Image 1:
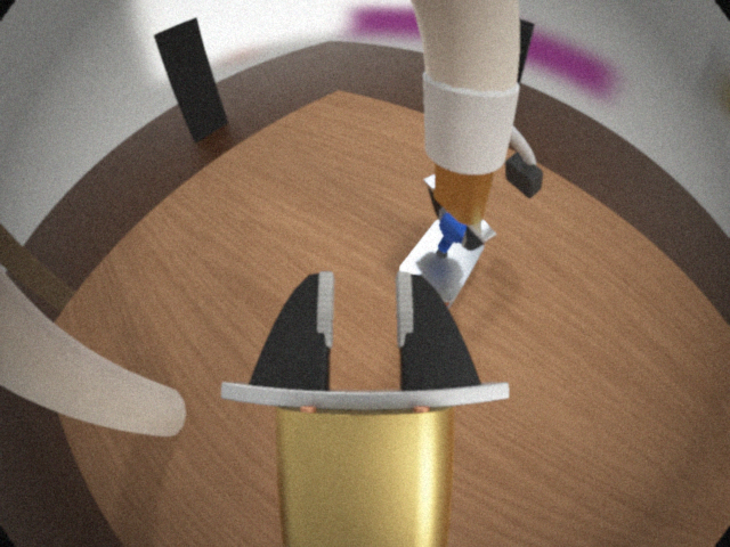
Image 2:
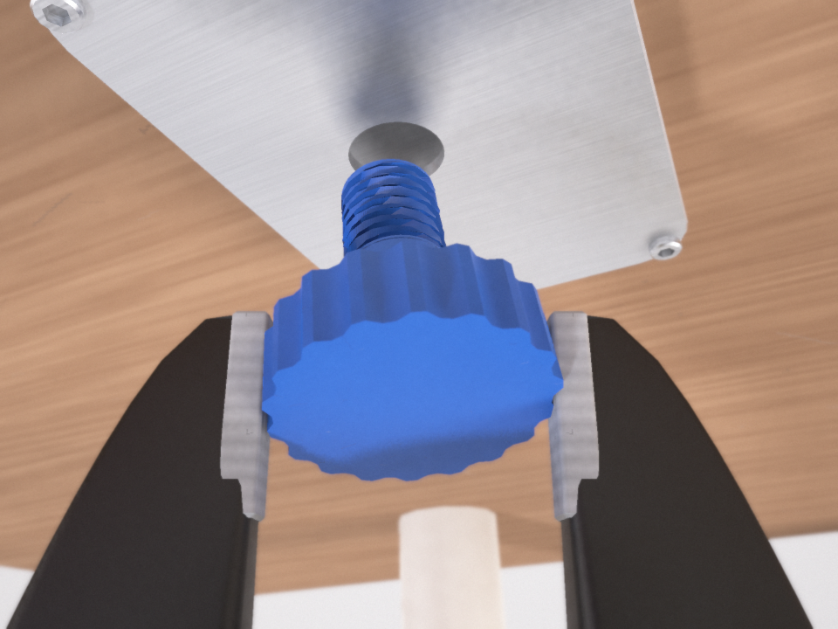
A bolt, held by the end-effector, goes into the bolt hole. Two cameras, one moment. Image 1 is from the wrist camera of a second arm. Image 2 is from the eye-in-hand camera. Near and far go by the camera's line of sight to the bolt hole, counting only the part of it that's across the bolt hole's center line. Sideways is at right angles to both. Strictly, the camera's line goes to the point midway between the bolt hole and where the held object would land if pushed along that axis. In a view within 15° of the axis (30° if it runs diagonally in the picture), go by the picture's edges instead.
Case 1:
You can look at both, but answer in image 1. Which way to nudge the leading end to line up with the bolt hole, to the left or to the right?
Right

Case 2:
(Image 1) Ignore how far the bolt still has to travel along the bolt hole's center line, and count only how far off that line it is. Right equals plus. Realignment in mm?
1.4 mm

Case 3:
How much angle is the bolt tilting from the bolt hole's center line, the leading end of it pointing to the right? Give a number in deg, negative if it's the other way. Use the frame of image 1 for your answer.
-11

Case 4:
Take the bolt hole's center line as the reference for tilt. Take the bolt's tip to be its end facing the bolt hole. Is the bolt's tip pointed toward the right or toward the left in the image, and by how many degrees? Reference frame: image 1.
Toward the left, 11°

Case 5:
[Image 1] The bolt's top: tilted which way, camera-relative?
Away from the camera.

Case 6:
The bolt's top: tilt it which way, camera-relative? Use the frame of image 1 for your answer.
Toward the camera.

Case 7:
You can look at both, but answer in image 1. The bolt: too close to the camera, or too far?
Too far
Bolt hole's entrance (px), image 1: (442, 252)
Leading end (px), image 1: (442, 247)
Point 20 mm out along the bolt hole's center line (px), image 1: (445, 242)
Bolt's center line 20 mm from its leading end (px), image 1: (449, 237)
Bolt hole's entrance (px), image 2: (396, 155)
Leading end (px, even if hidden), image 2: (387, 195)
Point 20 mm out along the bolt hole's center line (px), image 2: (400, 255)
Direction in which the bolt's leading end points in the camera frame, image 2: [-0.10, -0.76, 0.64]
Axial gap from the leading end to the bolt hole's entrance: 8.2 mm
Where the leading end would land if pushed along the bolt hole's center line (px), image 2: (386, 156)
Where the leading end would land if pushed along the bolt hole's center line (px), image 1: (441, 251)
